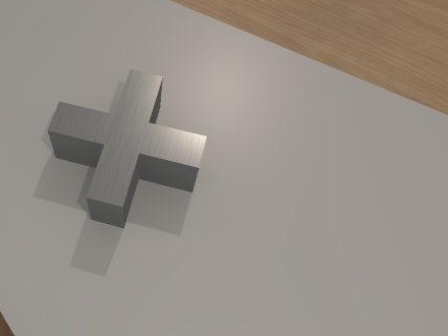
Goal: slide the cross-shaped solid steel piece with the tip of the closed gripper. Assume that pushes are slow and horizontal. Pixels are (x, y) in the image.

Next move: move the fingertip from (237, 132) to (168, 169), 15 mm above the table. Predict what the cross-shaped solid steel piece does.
It slides, and turns clockwise by about 30° (seen from above).
